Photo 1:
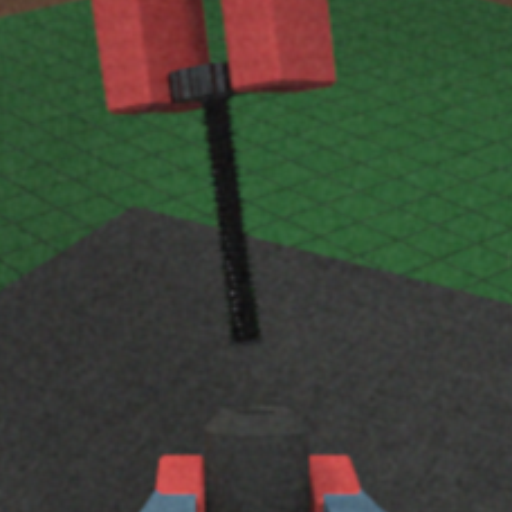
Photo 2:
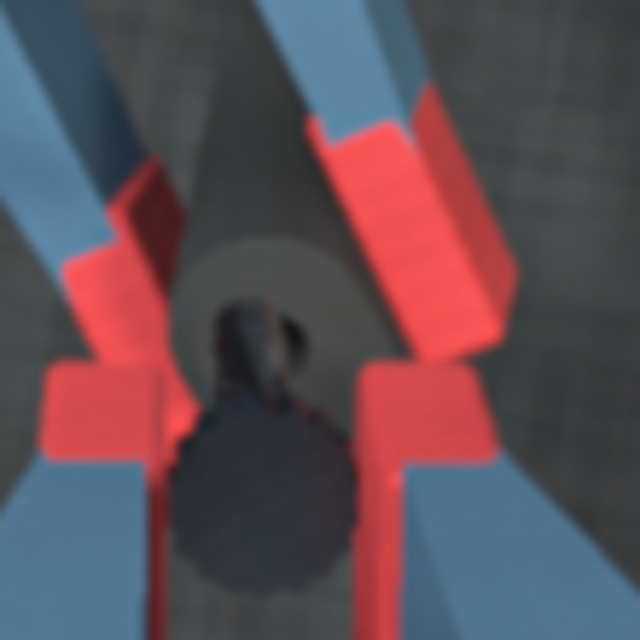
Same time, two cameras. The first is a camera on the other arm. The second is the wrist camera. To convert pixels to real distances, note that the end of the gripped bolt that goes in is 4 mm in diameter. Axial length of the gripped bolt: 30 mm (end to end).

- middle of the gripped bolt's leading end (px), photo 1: (246, 343)
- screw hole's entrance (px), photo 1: (256, 412)
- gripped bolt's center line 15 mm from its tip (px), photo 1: (229, 207)
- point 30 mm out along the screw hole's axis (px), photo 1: (256, 147)
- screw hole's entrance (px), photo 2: (270, 349)
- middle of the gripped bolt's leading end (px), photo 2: (247, 328)
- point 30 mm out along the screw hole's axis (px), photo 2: (241, 584)
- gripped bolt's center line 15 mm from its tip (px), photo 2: (254, 410)
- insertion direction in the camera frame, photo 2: [0.09, -0.43, 0.90]
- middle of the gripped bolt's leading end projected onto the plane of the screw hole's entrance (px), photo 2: (255, 273)
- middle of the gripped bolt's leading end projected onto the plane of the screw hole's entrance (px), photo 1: (246, 416)

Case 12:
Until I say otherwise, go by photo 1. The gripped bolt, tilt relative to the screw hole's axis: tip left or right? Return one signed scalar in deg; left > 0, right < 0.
-7

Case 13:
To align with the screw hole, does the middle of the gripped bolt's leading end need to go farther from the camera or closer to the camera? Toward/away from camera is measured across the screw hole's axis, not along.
farther

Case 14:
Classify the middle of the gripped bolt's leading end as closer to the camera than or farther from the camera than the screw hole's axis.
closer

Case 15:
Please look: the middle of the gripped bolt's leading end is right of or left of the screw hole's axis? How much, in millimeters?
1 mm left

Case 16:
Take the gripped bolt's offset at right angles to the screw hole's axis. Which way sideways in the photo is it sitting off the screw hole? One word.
left

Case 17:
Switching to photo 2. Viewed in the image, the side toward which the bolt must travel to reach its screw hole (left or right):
Right

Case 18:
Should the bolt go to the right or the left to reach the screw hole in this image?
The right

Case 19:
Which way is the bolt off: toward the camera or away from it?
Toward the camera, 5 mm.

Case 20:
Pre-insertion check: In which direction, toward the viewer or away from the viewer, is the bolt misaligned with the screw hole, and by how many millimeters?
Toward the viewer, 5 mm
